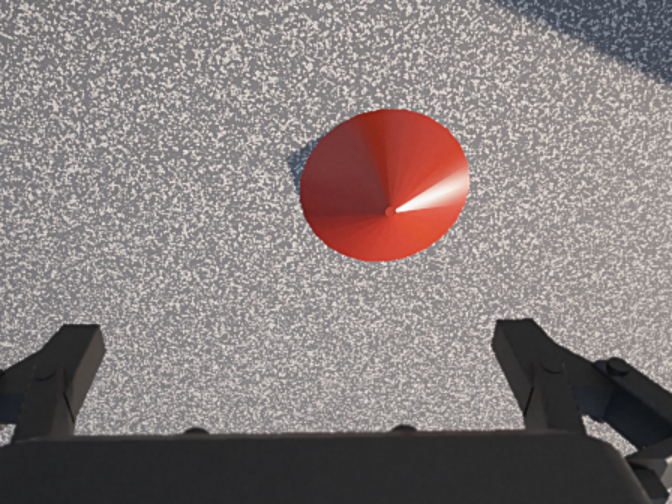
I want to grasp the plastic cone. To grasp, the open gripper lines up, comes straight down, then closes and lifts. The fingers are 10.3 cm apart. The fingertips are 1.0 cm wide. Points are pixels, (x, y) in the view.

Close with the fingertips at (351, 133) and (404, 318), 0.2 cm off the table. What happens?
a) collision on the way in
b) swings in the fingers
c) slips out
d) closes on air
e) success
a
